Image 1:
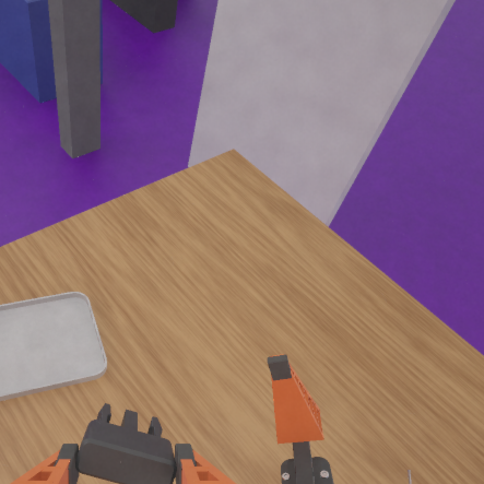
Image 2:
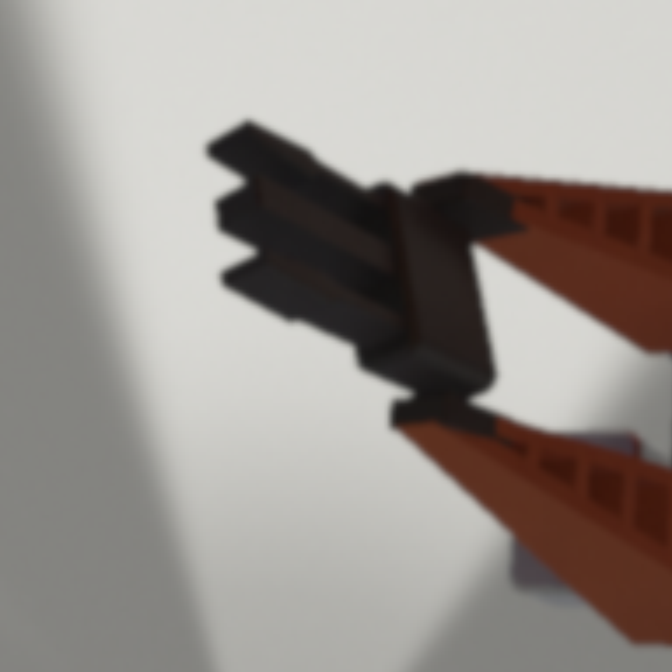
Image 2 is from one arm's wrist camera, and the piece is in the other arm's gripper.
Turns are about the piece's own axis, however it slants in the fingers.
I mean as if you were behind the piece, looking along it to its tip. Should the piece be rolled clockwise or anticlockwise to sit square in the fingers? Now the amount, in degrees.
Anticlockwise, 16°
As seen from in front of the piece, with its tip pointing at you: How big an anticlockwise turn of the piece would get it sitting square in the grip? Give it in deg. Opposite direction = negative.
-16
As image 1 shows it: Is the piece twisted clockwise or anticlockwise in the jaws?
Clockwise
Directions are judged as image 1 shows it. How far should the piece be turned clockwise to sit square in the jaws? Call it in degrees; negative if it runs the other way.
-16
